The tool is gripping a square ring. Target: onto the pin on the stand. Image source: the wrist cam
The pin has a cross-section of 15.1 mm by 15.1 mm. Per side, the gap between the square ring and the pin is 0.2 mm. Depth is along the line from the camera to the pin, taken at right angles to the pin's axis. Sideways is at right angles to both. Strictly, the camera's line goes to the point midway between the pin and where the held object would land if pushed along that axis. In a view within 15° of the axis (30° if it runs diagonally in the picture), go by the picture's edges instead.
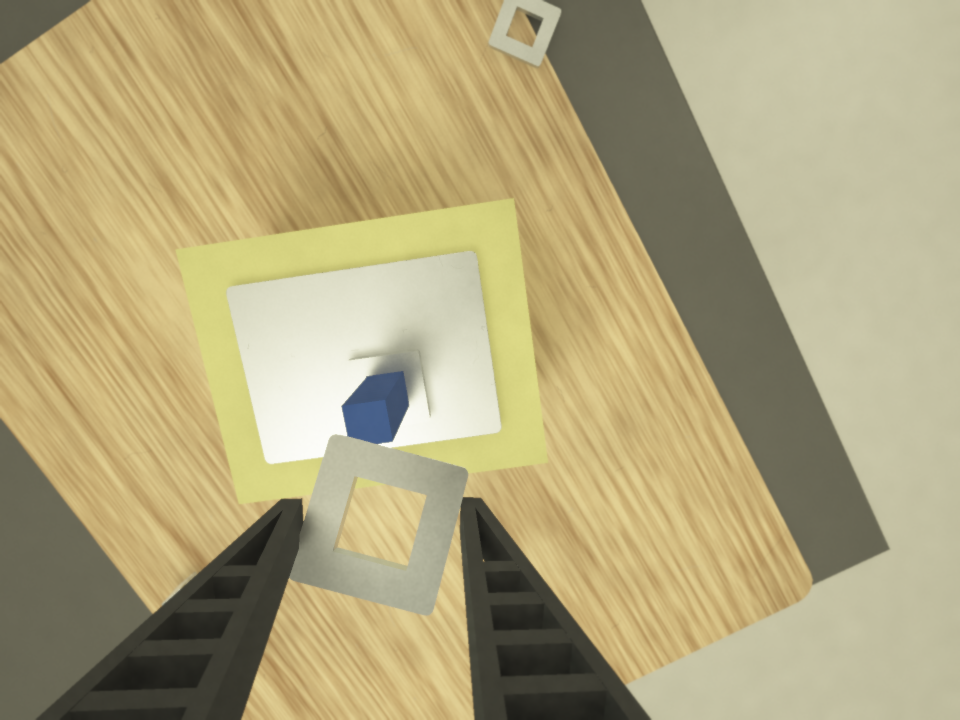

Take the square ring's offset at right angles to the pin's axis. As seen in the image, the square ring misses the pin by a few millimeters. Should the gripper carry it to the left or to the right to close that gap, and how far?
To the left, 15.0 mm
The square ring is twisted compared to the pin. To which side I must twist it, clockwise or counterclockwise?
Counterclockwise
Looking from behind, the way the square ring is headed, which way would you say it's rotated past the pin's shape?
Clockwise.
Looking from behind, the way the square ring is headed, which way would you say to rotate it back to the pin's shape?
Counterclockwise.
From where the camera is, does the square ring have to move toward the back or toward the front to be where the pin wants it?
back
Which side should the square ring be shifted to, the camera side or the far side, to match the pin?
The far side, 9.8 mm.
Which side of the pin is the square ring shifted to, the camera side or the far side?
The camera side, 9.8 mm.
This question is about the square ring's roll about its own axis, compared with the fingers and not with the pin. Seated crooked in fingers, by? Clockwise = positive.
+15°
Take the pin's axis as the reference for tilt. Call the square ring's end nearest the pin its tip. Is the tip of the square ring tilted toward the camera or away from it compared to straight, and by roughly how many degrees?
Away from the camera, 20°
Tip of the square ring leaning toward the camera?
No
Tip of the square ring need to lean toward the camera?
Yes
